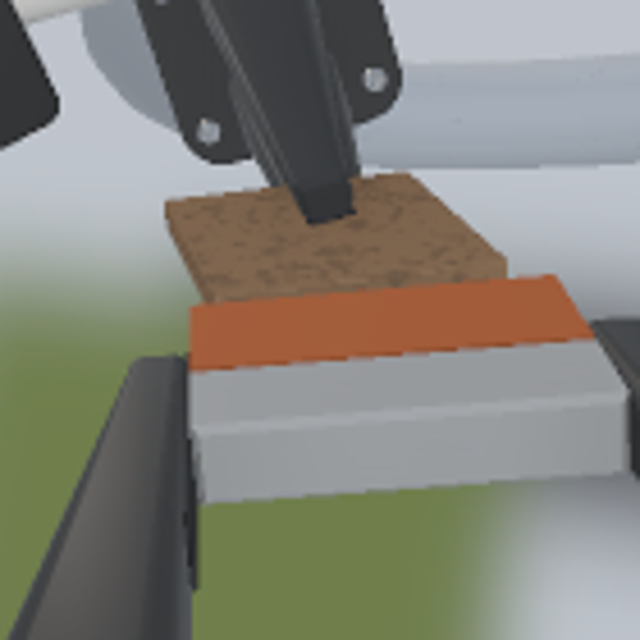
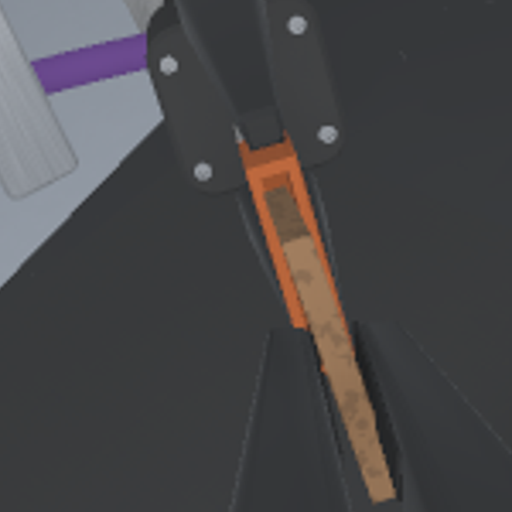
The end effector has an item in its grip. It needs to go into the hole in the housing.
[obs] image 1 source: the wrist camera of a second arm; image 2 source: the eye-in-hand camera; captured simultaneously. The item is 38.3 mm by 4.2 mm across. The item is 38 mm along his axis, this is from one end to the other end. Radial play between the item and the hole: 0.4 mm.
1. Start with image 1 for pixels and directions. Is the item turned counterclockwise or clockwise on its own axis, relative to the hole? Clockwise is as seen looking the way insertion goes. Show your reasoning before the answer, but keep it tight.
Across its leading end, its midline runs from x=215, y=313 to x=508, y=275
Matched to the hole, that would run from x=215, y=319 to x=508, y=269
So it's rolled about 2° counterclockwise
Final answer: Counterclockwise
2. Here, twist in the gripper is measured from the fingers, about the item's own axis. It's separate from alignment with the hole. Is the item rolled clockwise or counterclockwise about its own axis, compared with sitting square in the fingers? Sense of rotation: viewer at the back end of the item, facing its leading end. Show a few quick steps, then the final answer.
Across its leading end, its midline runs from x=215, y=313 to x=508, y=275
Square in the fingers, that would run from x=222, y=348 to x=503, y=240
So it's rolled about 15° counterclockwise
Final answer: Counterclockwise
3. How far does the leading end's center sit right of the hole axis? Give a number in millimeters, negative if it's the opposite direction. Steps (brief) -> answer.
Leading end at x=363, y=294, hole at x=372, y=323
Gap along the axis ≈ 8.2 mm
Pushed straight in, it lands at x=372, y=323
Its miss has a component of 0.4 px left
Scale that way ≈ 8.36 px/mm
Offset = 0.4 / 8.36 = 0.0 mm
Final answer: 0.0
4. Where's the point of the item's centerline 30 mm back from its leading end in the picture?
x=300, y=214
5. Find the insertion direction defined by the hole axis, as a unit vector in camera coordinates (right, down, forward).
[-0.05, 0.28, -0.96]
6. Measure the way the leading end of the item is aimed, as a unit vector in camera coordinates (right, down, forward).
[0.14, 0.24, -0.96]
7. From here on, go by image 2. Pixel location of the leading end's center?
x=310, y=292
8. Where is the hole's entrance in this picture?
x=303, y=271
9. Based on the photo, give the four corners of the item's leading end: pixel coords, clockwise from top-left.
x=262, y=192, x=285, y=184, x=357, y=390, x=334, y=397
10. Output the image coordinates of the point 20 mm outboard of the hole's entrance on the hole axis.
x=321, y=326
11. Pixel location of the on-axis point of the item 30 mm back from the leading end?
x=334, y=351
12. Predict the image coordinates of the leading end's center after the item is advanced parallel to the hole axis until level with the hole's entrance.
x=303, y=271
